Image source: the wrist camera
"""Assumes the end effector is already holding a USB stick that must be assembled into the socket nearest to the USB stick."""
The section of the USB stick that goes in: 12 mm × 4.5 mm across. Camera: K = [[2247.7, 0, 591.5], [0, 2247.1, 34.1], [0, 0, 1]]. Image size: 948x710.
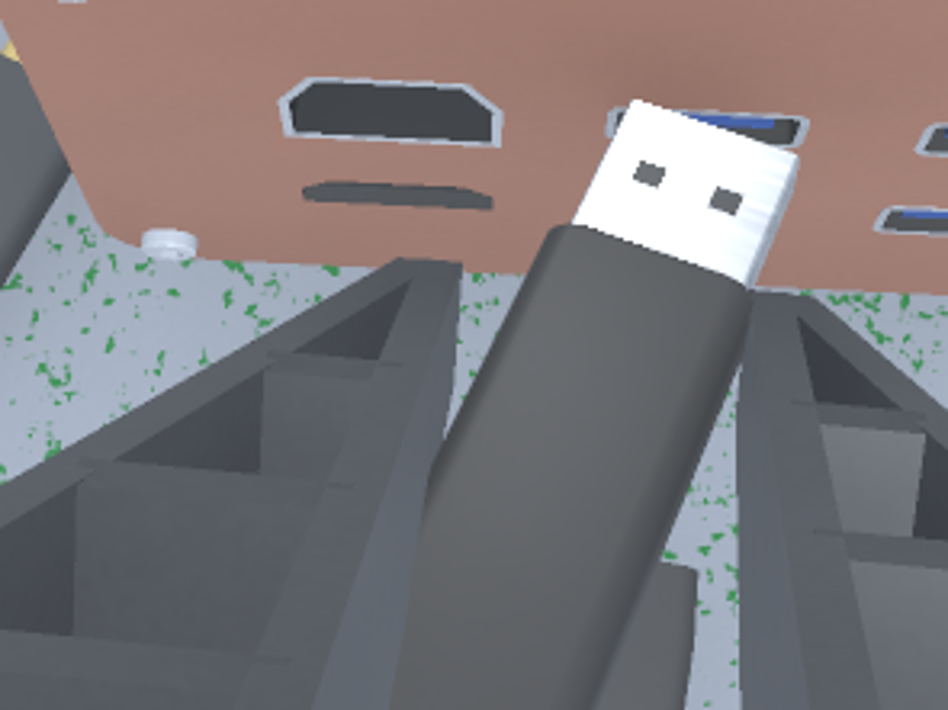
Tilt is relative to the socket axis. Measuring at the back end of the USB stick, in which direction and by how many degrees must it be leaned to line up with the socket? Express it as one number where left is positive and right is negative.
-19°

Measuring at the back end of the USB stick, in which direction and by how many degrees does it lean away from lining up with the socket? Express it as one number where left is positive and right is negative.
+19°

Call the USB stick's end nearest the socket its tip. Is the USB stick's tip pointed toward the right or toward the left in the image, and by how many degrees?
Toward the right, 19°

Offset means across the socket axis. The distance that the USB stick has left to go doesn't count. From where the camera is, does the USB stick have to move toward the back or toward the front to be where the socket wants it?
back

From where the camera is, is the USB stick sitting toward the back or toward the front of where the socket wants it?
front

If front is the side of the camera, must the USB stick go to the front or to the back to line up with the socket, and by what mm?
To the back, 4 mm.

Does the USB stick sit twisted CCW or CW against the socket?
It sits twisted 3° CCW.

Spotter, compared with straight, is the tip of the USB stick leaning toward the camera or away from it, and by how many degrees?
Away from the camera, 19°
